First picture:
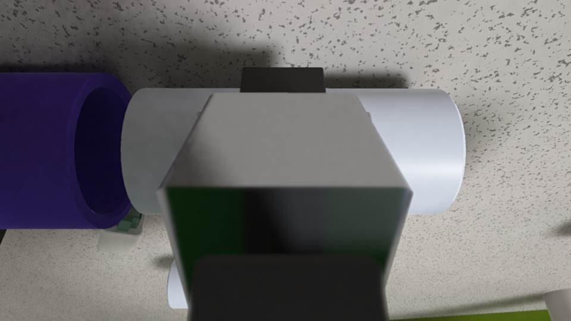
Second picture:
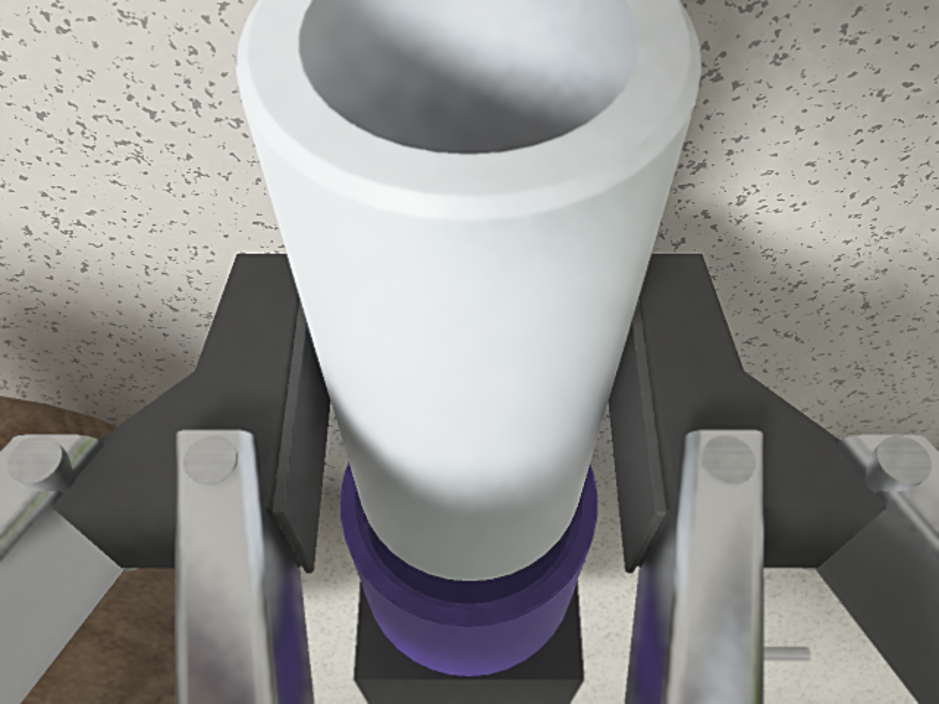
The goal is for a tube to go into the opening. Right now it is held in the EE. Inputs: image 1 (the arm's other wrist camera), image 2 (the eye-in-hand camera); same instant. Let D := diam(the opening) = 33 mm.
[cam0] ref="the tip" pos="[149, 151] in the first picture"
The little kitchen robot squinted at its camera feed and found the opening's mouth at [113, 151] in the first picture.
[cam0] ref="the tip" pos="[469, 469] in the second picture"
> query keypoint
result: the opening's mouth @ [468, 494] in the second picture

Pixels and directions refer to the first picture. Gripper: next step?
It's lined up and straight, so push it straight in.
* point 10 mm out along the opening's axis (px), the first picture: [151, 151]
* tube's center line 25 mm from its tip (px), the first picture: [244, 151]
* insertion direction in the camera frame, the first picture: [-1.00, 0.00, 0.00]
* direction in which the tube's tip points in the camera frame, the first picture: [-1.00, 0.00, 0.00]
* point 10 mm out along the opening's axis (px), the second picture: [468, 467]
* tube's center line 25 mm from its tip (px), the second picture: [469, 385]
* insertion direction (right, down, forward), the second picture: [0.00, 0.53, 0.85]
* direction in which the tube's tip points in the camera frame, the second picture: [0.00, 0.53, 0.85]
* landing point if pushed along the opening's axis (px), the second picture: [469, 494]
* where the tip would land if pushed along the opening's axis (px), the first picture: [113, 151]
